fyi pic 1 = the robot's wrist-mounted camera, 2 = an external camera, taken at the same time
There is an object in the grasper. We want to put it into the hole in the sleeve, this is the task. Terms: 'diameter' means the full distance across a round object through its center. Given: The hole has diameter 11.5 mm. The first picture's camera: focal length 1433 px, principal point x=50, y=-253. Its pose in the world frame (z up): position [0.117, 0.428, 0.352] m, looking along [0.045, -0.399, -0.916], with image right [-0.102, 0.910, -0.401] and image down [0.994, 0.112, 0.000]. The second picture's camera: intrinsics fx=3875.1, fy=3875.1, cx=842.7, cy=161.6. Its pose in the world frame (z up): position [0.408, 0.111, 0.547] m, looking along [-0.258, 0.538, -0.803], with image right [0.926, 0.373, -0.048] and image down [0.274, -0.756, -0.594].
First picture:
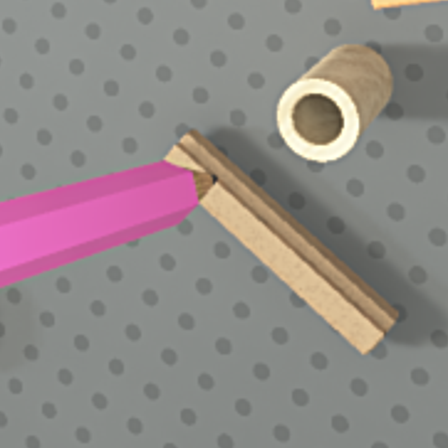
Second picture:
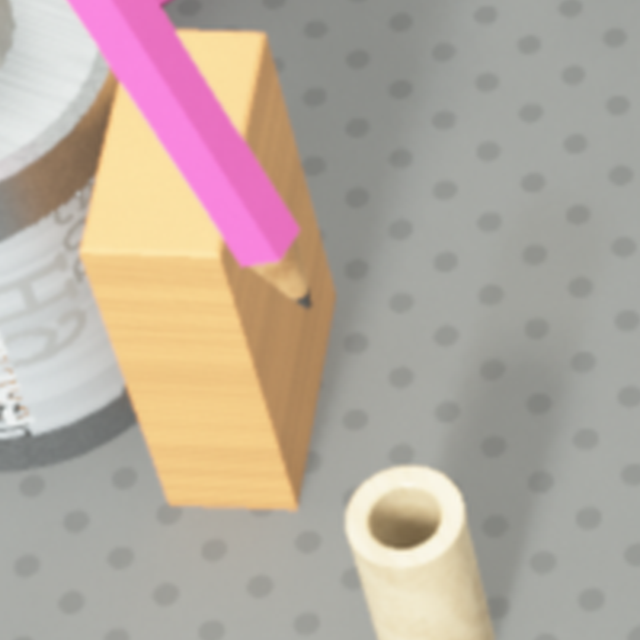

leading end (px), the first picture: x=215, y=178
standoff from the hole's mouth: 62.0 mm
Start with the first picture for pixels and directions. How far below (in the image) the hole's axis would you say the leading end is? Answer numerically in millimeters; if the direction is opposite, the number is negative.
-3.7
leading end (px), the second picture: x=308, y=306
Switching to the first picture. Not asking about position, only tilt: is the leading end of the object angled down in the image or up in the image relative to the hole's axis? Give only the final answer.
down
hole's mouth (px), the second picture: x=404, y=516
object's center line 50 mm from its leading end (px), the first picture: x=86, y=217
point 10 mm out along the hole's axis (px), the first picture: x=306, y=131
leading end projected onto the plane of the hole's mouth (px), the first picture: x=298, y=101
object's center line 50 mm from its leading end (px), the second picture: x=183, y=112
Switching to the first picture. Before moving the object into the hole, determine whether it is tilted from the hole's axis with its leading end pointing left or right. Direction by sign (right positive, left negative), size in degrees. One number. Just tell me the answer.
6
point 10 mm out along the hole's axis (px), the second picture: x=395, y=482
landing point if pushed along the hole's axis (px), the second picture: x=372, y=535
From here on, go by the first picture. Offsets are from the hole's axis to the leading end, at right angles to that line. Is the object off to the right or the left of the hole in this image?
The left
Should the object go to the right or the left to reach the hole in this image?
The right
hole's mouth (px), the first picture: x=317, y=119
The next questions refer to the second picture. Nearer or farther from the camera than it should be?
nearer
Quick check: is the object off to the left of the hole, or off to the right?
It's off to the left.
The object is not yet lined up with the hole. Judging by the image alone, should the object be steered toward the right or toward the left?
Toward the right
